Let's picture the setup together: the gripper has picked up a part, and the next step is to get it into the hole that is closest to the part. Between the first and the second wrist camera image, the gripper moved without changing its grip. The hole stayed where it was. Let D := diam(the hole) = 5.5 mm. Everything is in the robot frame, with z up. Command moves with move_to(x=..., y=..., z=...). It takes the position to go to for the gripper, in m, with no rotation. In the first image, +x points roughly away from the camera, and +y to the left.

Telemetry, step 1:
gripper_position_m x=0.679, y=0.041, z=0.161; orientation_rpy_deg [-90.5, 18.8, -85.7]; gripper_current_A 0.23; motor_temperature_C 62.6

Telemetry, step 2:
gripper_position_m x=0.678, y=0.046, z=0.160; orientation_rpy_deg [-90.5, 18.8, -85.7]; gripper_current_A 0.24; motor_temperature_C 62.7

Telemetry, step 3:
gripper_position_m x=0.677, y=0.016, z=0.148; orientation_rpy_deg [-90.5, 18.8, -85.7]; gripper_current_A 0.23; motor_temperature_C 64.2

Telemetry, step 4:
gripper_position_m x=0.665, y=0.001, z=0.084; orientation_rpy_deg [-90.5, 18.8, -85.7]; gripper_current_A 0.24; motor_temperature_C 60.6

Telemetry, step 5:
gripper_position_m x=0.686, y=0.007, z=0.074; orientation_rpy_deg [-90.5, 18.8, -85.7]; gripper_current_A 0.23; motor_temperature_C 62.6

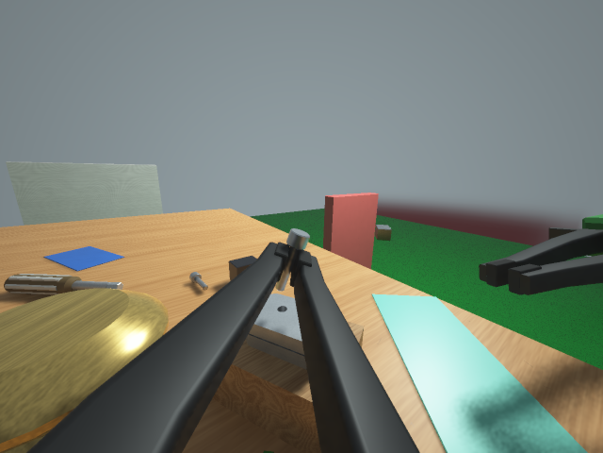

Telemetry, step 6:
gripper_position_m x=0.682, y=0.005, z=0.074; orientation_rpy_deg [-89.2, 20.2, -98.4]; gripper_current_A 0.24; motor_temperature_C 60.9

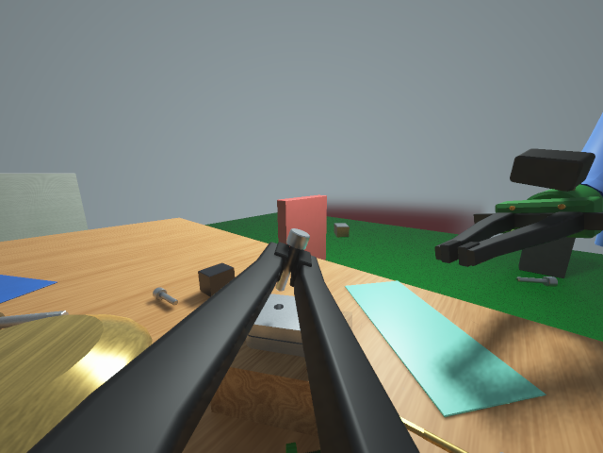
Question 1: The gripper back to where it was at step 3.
move_to(x=0.677, y=0.016, z=0.148)
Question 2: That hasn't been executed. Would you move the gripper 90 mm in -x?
move_to(x=0.592, y=0.005, z=0.074)
